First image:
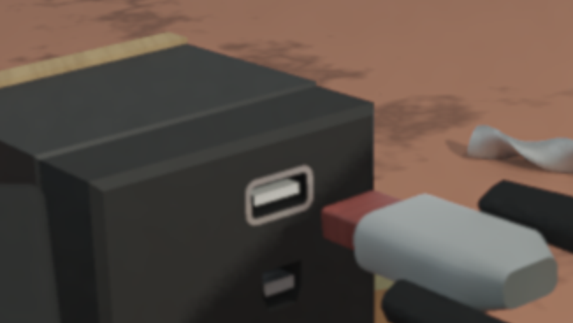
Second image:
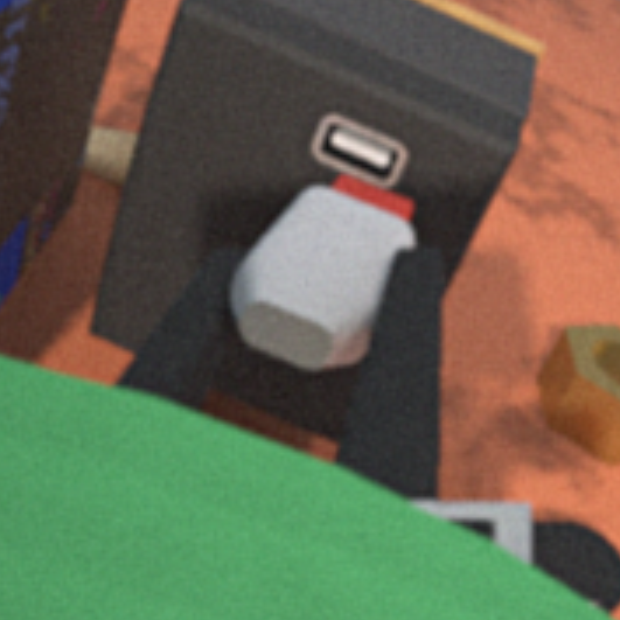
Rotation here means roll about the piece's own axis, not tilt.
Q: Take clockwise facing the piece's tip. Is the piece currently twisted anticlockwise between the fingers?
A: yes

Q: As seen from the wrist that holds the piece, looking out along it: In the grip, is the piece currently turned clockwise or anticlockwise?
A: clockwise
